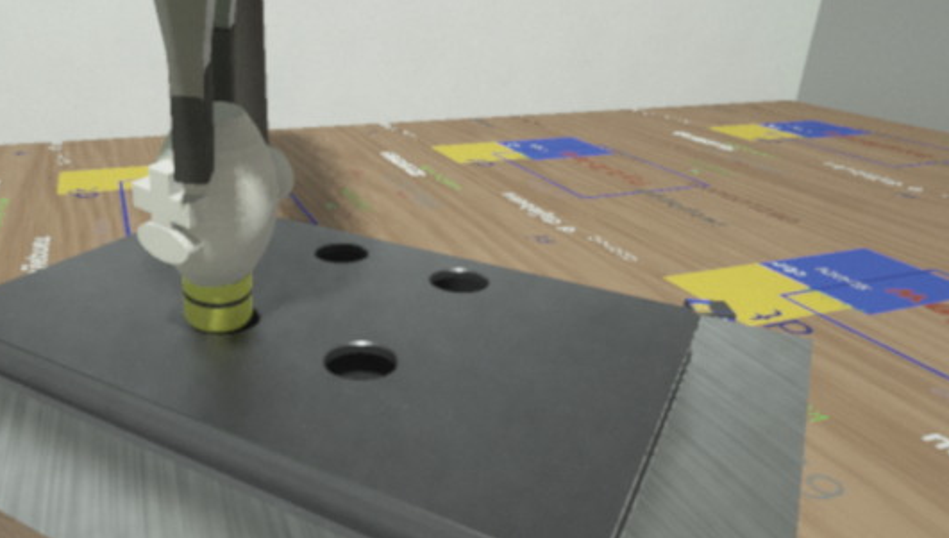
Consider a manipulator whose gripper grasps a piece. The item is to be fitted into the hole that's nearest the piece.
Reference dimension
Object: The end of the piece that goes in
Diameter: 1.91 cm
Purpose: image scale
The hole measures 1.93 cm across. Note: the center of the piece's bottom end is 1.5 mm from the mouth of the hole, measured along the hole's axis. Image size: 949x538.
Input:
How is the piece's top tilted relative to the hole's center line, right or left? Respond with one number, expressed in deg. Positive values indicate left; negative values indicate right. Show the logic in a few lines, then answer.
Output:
Leading end at [218, 313]
50 mm back along its center line: [214, 149]
If it were straight, that would be at [204, 141]
The difference has a component of 9.8 px right
At about 3.99 px/mm, that's 9.8 / 3.99 = 2.5 mm
Its top leans asin(2.5 / 50) = 3° that way, so its leading end points left
Final answer: -3

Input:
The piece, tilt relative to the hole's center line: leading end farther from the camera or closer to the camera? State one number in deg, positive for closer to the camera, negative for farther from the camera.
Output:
-8
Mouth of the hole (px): [226, 318]
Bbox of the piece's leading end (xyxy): [186, 296, 250, 331]
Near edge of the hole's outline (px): [227, 333]
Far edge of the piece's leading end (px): [217, 296]
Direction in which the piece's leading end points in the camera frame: [-0.10, 0.84, 0.53]
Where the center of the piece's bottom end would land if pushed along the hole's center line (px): [218, 318]
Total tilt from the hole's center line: 9 degrees
